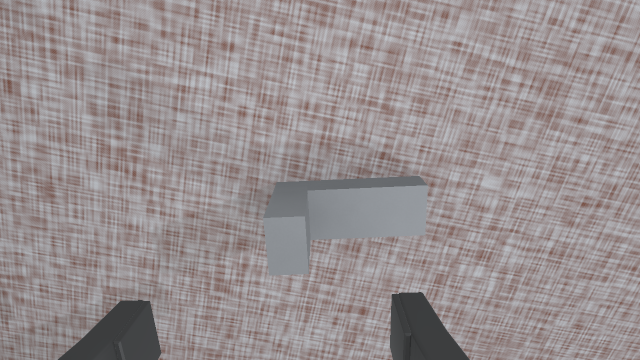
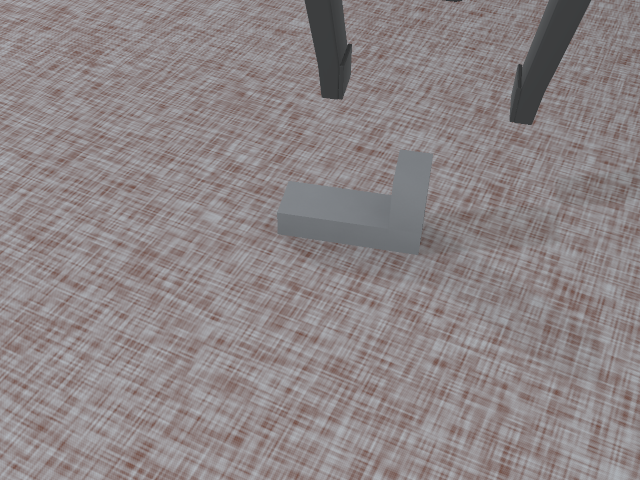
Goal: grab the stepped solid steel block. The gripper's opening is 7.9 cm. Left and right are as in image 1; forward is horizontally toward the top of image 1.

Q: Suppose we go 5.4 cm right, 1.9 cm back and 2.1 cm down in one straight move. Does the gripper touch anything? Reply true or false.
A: false
